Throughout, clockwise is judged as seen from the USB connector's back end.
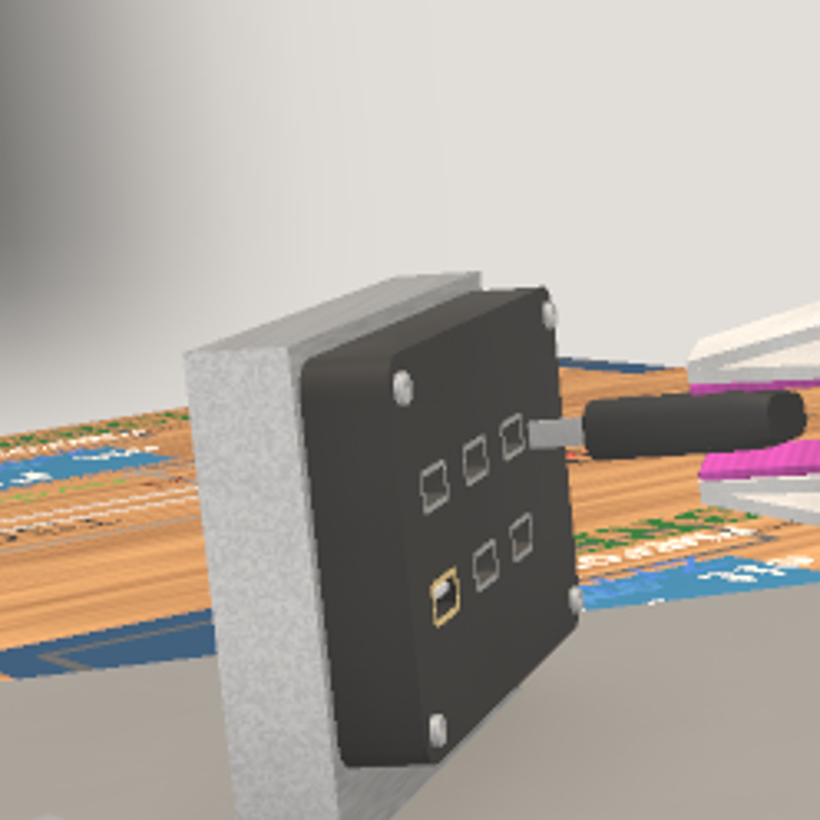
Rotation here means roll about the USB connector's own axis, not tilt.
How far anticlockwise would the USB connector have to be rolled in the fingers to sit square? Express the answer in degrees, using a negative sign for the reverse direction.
+13
